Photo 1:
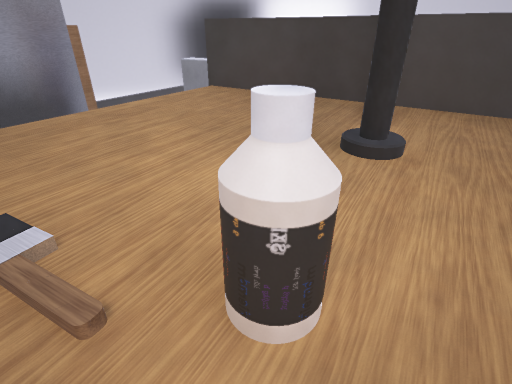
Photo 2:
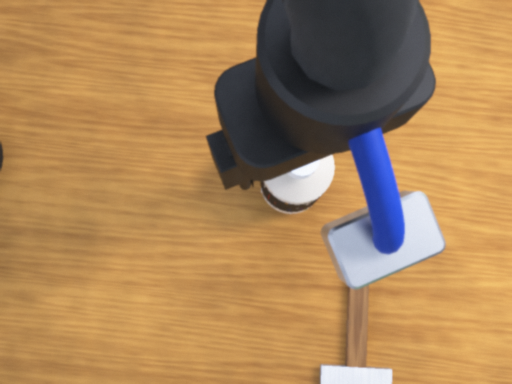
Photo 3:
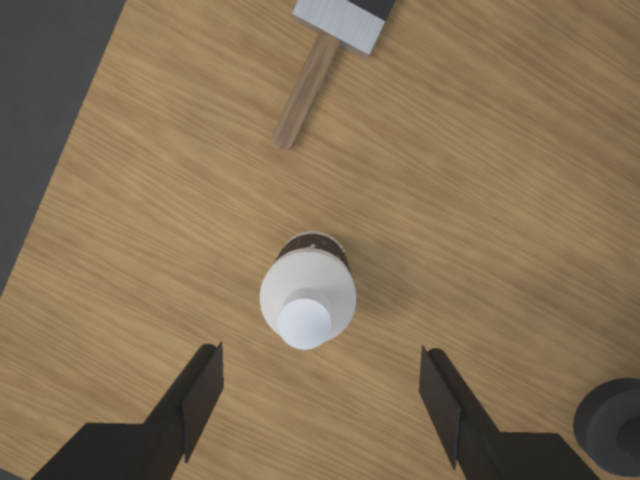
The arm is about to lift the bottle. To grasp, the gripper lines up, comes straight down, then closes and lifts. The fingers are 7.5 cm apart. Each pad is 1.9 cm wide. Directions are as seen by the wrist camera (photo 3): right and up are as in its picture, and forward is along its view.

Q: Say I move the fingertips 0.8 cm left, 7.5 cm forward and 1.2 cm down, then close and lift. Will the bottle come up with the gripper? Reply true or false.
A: false

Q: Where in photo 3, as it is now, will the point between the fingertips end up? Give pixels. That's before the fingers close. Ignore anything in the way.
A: (307, 340)

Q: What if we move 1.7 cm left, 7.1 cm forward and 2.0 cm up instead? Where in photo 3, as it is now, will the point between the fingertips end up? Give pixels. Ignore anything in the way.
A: (291, 288)

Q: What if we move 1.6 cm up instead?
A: (321, 324)

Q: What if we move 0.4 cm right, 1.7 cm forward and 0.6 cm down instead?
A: (330, 366)

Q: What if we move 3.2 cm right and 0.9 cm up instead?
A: (406, 343)
